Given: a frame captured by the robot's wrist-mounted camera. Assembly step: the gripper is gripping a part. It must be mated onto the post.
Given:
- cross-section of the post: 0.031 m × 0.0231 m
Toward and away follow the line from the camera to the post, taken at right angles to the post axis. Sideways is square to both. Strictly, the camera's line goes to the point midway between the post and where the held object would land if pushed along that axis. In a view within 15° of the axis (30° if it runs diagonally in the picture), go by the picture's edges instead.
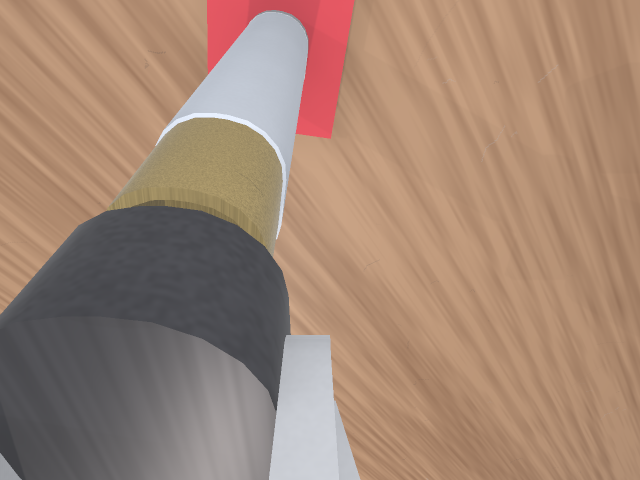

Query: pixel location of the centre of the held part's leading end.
(184, 324)

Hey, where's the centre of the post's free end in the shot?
(186, 280)

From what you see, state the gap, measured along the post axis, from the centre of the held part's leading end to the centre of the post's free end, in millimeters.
9

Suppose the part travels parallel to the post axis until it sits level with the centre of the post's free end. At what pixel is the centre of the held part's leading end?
(201, 276)

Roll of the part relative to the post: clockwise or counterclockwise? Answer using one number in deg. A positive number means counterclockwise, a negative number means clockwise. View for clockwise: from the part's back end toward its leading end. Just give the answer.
8

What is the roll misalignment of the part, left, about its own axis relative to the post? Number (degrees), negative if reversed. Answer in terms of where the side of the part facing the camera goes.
8

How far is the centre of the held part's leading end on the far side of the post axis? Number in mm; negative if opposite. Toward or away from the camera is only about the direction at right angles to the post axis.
-2

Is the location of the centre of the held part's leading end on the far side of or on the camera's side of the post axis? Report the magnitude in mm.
2 mm to the camera's side

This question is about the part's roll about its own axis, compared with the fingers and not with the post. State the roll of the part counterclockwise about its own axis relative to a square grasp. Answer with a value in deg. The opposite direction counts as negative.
0

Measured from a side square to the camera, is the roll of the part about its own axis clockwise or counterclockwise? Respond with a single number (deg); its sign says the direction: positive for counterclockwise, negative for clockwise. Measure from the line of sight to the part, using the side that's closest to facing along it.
24

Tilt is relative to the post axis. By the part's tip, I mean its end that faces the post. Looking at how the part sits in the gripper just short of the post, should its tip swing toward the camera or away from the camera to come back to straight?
Its tip should swing 2° toward the camera.

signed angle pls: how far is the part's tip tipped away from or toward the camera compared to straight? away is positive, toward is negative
+2°
